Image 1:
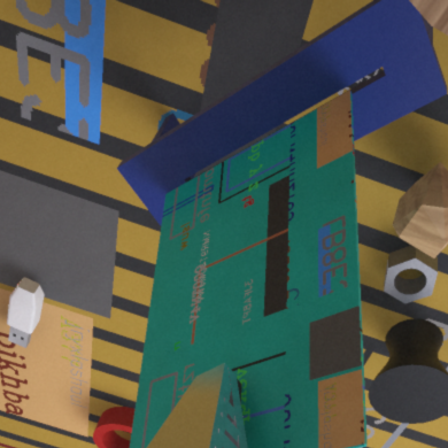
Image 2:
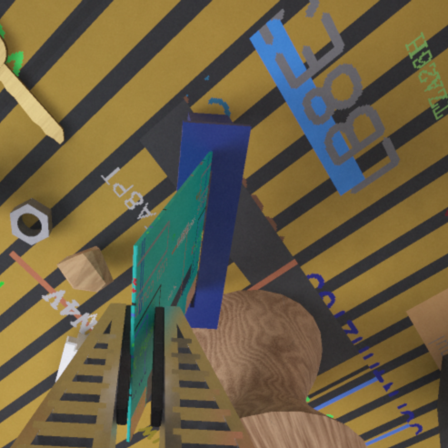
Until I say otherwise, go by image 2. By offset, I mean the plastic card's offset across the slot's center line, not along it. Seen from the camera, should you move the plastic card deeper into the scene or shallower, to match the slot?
Deeper
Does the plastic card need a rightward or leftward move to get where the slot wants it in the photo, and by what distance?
Leftward, 1.9 mm
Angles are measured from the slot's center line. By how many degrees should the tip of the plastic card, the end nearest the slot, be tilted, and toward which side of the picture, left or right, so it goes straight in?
14° to the left
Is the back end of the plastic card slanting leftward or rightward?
It slants leftward.
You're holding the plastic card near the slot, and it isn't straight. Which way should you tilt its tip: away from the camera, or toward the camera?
toward
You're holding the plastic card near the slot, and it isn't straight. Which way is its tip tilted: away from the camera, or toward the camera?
away
